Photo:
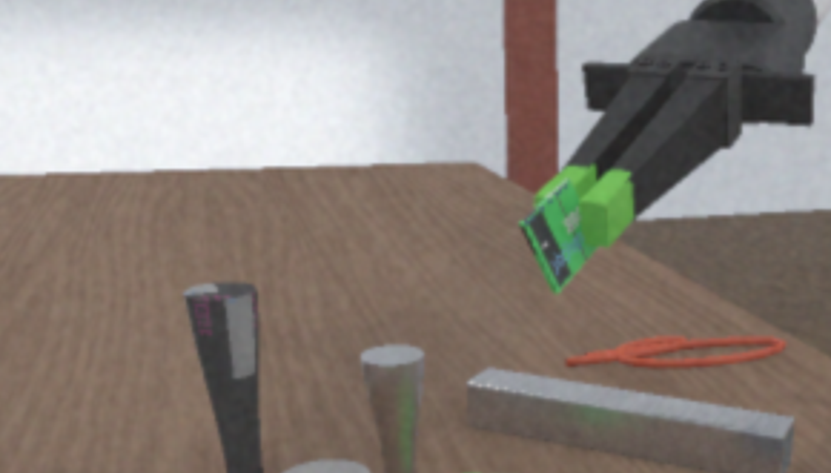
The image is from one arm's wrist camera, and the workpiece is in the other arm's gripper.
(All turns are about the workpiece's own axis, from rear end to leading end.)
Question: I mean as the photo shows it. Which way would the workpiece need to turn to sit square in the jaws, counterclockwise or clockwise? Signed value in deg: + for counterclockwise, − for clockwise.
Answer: -20
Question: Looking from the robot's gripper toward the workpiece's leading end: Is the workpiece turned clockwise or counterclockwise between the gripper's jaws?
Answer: Clockwise
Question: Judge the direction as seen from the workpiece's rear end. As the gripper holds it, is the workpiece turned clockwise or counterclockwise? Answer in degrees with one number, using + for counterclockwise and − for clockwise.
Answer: -20
